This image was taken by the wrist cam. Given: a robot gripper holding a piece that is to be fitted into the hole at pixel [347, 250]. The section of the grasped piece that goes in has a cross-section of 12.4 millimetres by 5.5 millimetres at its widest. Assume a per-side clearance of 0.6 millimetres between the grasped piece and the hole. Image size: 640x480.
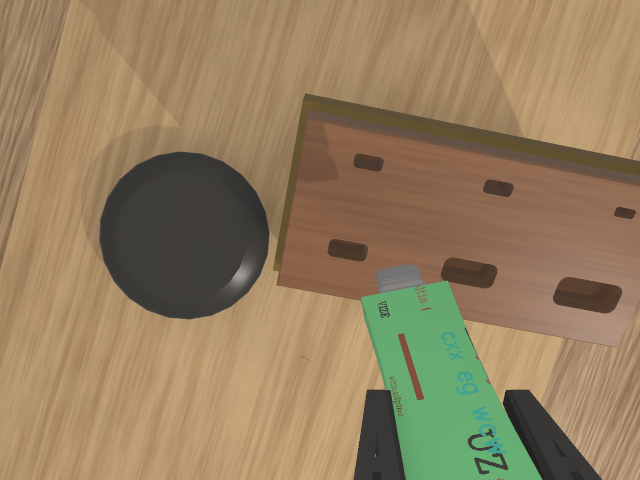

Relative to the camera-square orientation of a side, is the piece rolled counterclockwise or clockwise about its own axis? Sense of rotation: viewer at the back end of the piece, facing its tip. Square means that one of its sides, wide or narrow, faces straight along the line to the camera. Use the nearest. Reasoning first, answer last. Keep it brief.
Across its tip, its midline runs from (378, 276) to (413, 269)
Square to the camera, that would run from (378, 278) to (413, 267)
So it's rolled about 9° clockwise
Answer: Clockwise
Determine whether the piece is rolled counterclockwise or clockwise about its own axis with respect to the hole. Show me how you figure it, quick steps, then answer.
Across its tip, its midline runs from (378, 276) to (413, 269)
Matched to the hole, that would run from (378, 270) to (413, 275)
So it's rolled about 22° counterclockwise
Answer: Counterclockwise
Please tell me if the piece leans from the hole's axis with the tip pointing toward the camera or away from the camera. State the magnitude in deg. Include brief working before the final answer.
If it were straight, the piece would be seen about 28° from end-on
It's seen about 37° from end-on
Its back end leans 37 - 28 = 9° away from the camera, so its tip points toward the camera
Answer: 9 degrees toward
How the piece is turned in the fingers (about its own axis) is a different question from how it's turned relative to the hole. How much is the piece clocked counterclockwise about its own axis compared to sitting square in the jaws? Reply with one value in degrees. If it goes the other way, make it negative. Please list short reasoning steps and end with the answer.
Across its tip, its midline runs from (378, 276) to (413, 269)
Square in the fingers, that would run from (378, 273) to (413, 272)
So it's rolled about 10° counterclockwise
Answer: 10
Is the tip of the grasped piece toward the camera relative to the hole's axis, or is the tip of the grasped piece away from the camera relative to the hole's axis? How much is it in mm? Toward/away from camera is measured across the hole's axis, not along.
2.5 mm toward
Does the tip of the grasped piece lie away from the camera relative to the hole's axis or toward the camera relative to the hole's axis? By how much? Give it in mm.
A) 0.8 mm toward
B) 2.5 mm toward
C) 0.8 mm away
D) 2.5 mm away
B
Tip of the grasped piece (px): (396, 273)
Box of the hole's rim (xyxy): [326, 237, 369, 262]
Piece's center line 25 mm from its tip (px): (415, 328)
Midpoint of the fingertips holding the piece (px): (446, 396)
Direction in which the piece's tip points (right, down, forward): [-0.07, -0.51, 0.86]
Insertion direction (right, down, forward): [0.03, -0.40, 0.92]
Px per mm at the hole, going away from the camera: 2.6
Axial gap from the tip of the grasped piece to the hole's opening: 26.3 mm
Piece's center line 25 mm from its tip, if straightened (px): (406, 318)
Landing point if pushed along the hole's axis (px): (387, 238)
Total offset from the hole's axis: 14.3 mm
